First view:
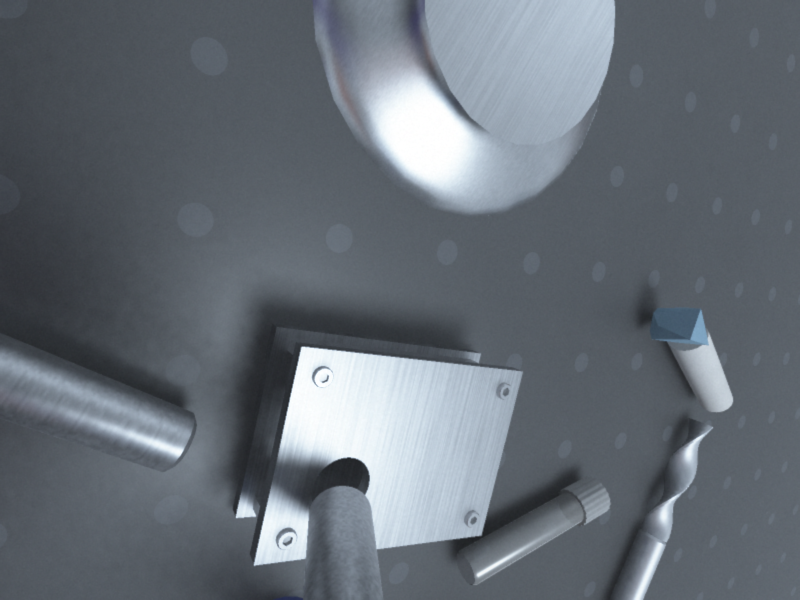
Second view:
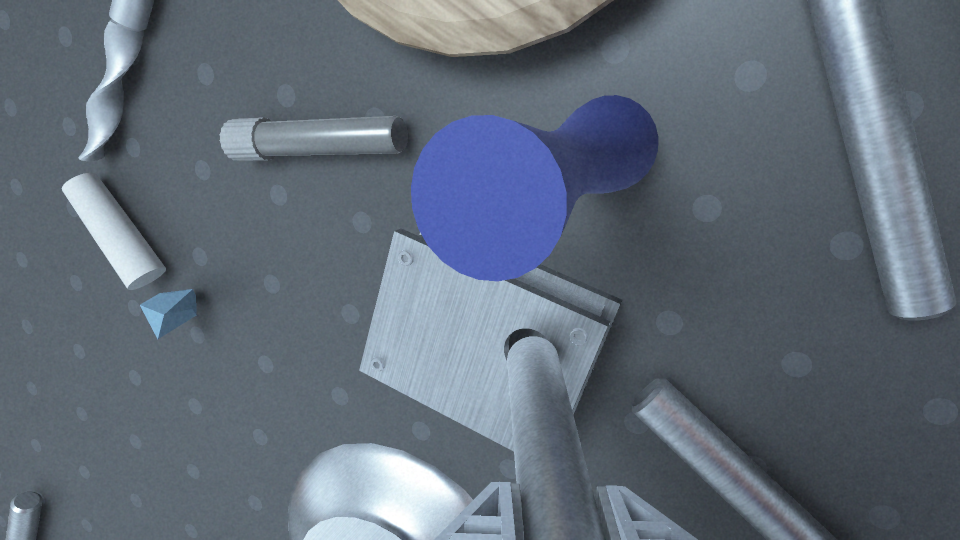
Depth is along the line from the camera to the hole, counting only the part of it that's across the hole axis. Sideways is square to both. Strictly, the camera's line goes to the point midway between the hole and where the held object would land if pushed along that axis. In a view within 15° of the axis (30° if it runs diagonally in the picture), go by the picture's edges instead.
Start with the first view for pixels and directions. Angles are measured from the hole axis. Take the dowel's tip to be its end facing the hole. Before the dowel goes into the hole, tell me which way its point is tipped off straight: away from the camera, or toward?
Away
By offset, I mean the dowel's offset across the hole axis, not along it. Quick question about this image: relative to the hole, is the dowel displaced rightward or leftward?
It's displaced leftward.
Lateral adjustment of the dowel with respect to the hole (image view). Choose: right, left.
Right
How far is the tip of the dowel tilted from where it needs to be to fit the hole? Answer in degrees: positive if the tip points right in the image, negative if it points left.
+19°
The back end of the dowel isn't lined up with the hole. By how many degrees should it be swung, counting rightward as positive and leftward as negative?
+19°
